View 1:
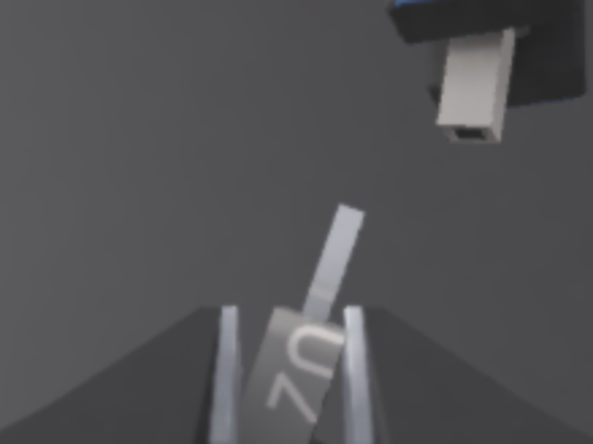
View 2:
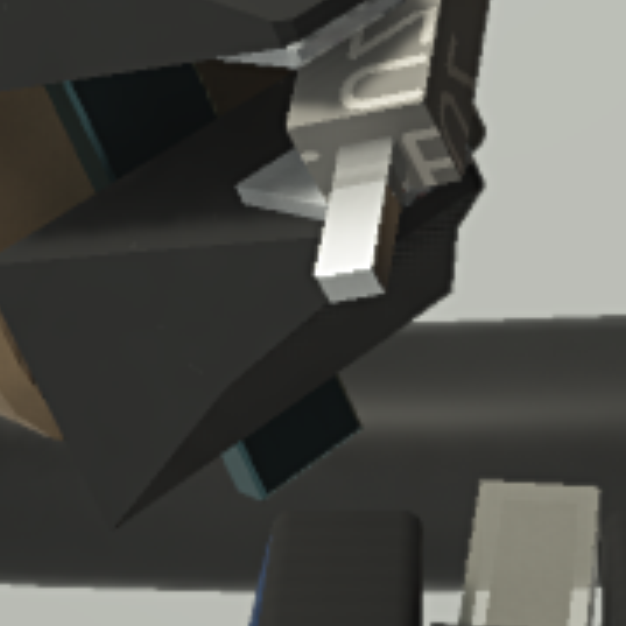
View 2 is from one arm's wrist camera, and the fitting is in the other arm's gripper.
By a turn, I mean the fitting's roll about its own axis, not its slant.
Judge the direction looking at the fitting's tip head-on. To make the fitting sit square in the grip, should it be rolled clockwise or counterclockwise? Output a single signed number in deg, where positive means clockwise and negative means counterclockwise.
-6
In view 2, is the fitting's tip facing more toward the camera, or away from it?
toward
